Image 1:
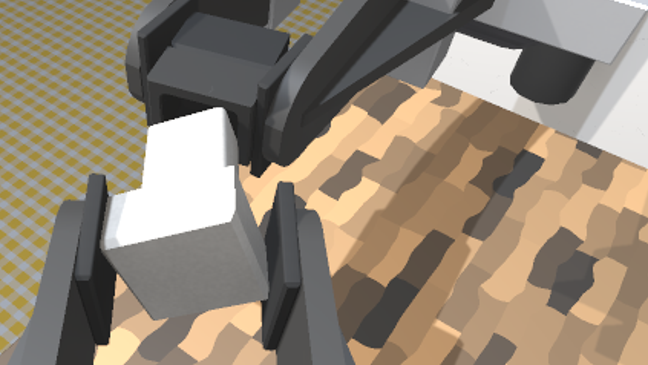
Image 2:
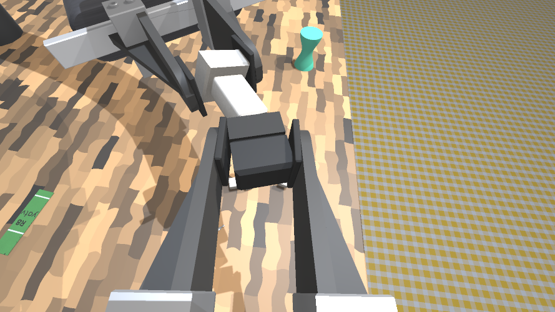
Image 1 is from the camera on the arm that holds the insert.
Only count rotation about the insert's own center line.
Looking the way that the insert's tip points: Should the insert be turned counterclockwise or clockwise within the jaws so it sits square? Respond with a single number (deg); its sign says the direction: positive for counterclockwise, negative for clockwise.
-21
